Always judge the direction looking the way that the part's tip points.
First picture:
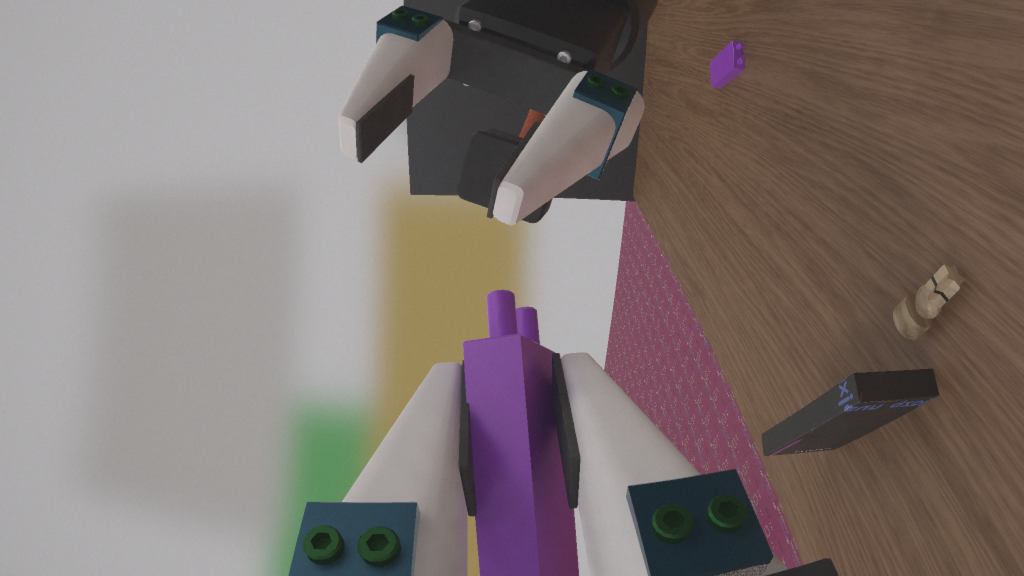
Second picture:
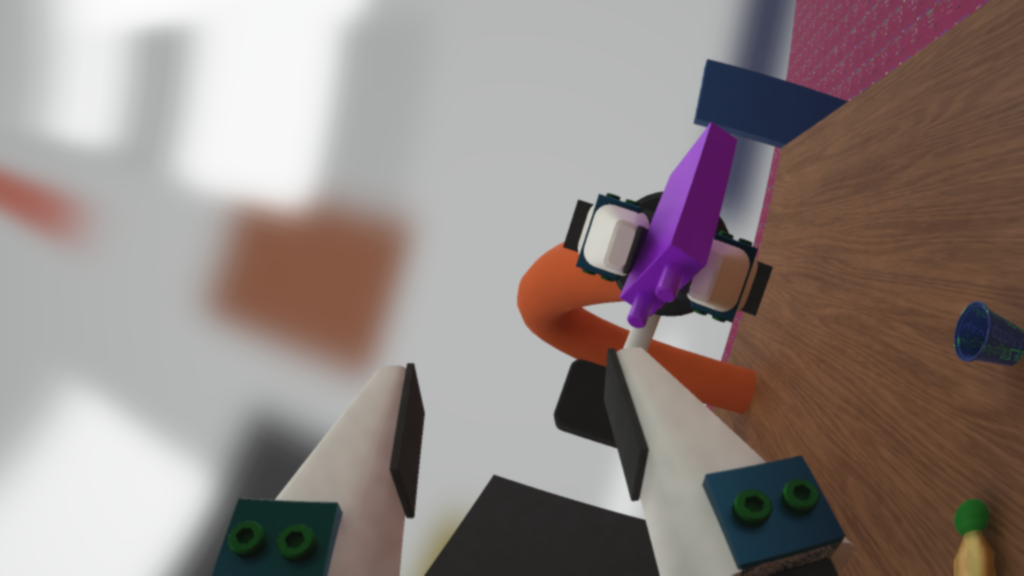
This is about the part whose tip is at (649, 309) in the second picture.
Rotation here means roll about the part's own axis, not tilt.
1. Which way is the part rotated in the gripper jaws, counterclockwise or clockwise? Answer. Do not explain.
Counterclockwise
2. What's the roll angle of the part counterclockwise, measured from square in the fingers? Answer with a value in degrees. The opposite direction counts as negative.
+19
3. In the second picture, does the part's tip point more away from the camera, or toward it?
Toward
